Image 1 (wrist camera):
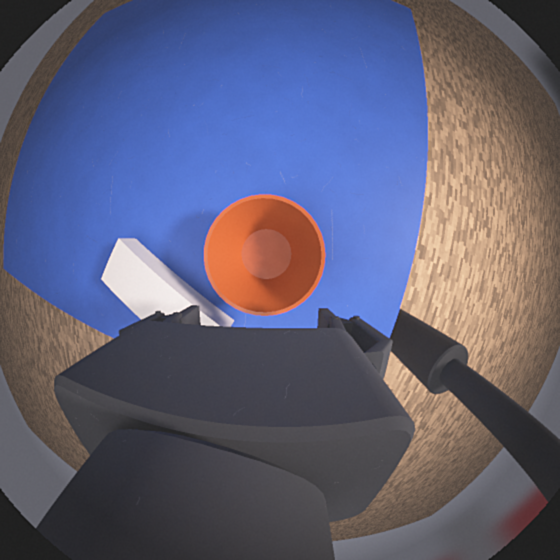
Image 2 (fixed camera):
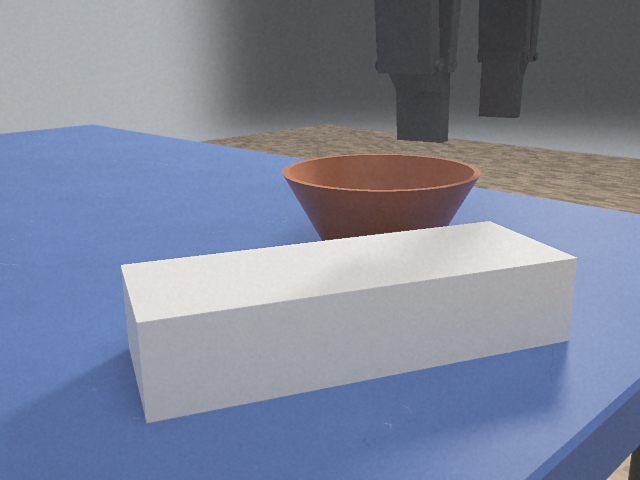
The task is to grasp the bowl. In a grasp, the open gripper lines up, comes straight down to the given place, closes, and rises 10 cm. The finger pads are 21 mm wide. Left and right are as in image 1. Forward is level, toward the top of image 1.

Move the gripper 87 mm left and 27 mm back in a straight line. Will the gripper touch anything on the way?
No.
